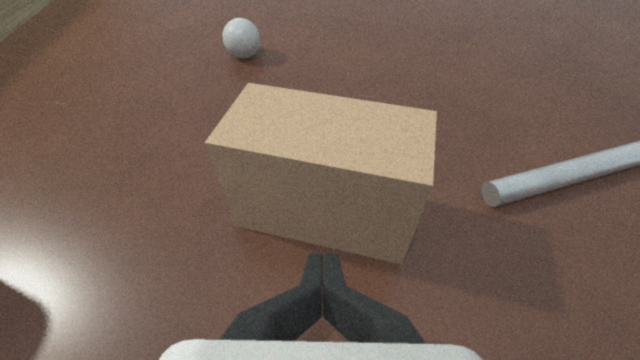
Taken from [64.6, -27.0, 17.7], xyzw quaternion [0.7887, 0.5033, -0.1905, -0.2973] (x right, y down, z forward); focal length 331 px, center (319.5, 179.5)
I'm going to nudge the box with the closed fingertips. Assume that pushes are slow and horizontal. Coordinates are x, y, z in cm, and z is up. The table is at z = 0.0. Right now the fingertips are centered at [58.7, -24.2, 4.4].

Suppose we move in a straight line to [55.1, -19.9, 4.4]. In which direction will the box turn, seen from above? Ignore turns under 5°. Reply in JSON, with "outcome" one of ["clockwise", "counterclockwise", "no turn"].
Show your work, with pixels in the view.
The push goes from [323, 268] to [366, 181].
In the view, it goes mostly up.
The center of mass is at [325, 173]. Projected to the push's height, it's at [325, 163].
The push's line passes right of the center of mass.
Pushing up, right of the center of mass, turns it counterclockwise.
Answer: {"outcome": "counterclockwise"}

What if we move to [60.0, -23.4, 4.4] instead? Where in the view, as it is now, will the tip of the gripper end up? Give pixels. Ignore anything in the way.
[352, 287]

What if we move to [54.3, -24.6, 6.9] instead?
[274, 165]
